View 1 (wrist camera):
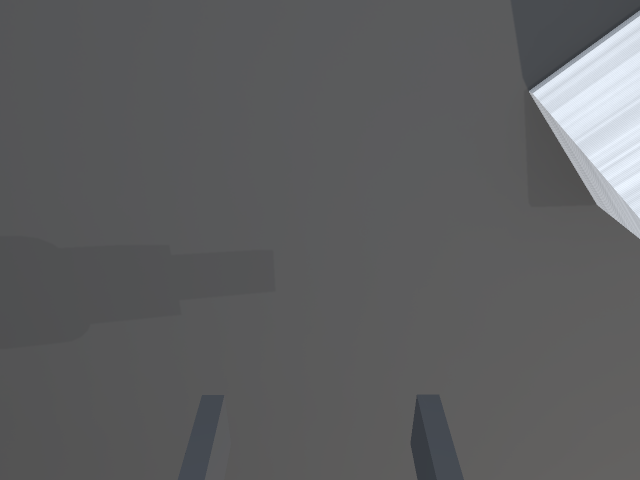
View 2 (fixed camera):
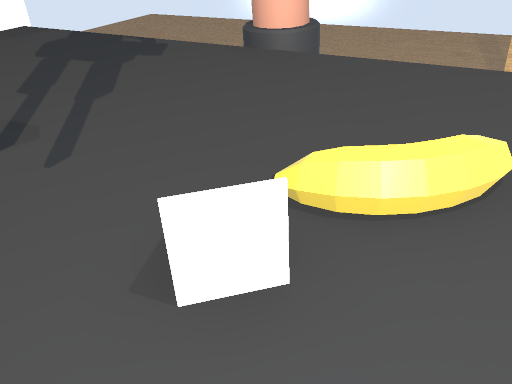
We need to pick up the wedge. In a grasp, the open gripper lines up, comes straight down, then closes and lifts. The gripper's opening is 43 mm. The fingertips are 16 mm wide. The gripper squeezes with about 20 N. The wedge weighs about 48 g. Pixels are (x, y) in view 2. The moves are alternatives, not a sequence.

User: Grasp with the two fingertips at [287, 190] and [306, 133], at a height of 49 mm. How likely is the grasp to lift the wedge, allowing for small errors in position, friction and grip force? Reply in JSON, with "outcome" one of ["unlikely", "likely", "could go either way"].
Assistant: {"outcome": "unlikely"}

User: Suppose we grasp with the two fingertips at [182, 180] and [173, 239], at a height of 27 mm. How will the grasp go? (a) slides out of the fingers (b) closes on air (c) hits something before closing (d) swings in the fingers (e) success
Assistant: c
